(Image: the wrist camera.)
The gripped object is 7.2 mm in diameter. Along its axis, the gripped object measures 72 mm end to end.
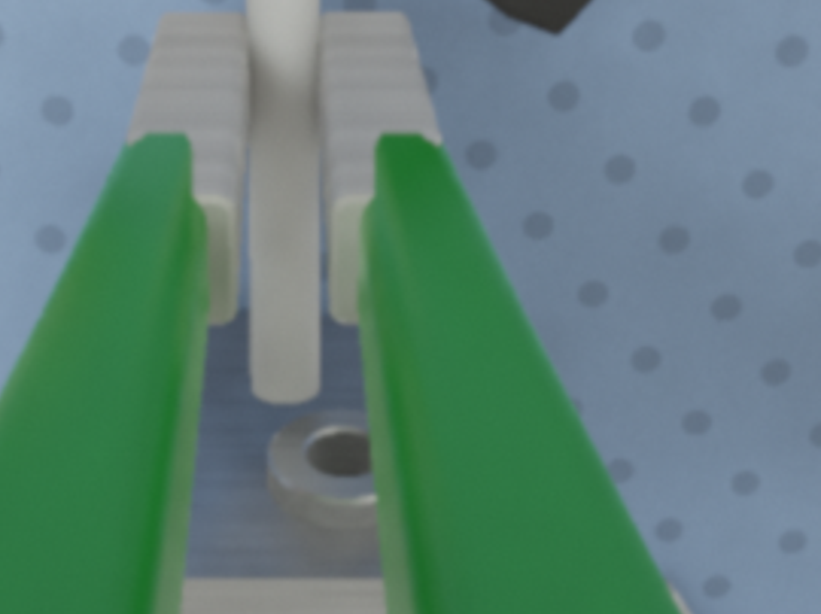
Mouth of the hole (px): (344, 451)
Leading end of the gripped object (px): (285, 387)
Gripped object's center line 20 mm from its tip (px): (284, 208)
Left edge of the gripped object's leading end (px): (251, 387)
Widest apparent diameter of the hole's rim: 77 px
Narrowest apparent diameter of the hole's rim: 46 px
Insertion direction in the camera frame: [0.00, 0.95, 0.32]
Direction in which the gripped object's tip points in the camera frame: [0.01, 0.98, 0.22]
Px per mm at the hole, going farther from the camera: 6.0
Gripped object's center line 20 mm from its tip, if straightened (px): (285, 216)
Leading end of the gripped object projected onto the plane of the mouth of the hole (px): (285, 404)

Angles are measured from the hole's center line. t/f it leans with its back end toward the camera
false

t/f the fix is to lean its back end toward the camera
true

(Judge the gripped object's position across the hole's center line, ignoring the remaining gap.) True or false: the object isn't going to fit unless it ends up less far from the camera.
True

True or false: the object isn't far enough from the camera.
False
